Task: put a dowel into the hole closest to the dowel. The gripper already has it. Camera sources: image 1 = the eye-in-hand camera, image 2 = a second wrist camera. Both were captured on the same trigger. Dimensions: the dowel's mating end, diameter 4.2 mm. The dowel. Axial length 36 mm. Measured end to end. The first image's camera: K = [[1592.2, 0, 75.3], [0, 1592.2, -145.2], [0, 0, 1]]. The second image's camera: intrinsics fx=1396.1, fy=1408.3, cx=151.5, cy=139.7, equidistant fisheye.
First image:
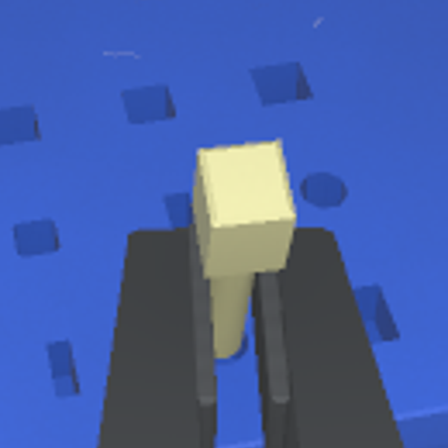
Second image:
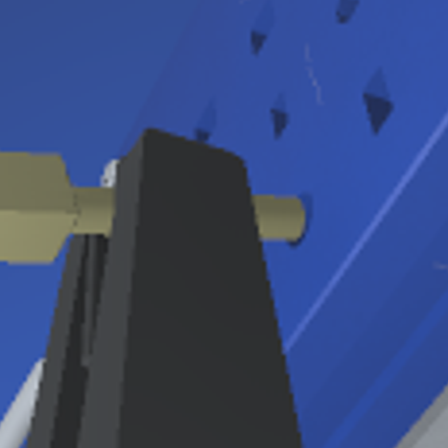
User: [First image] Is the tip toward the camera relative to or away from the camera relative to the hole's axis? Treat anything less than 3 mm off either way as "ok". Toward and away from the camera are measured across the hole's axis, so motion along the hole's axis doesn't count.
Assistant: ok

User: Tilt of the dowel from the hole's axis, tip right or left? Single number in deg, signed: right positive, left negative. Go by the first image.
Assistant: -2.6

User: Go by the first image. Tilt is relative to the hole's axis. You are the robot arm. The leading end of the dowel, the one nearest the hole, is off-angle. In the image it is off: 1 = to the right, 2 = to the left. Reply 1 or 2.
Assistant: 2

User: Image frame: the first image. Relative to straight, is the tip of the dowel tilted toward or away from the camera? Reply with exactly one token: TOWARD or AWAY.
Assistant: AWAY

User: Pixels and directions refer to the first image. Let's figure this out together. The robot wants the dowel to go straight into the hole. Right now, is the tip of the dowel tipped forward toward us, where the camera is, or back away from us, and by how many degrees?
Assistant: Back away from us, 16.5 degrees.
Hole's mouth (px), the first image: (219, 341)
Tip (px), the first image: (220, 337)
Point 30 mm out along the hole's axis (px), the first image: (227, 128)
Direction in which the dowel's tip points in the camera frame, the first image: [0.02, 0.59, 0.81]
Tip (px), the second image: (292, 218)
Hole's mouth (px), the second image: (299, 219)
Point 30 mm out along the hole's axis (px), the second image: (5, 131)
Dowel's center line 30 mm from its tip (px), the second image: (3, 206)
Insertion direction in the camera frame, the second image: [0.92, 0.28, 0.29]
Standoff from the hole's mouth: 0.8 mm
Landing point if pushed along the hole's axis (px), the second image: (299, 220)
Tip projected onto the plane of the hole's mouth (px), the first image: (220, 341)

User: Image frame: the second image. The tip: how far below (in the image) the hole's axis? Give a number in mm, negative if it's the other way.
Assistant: 0.1
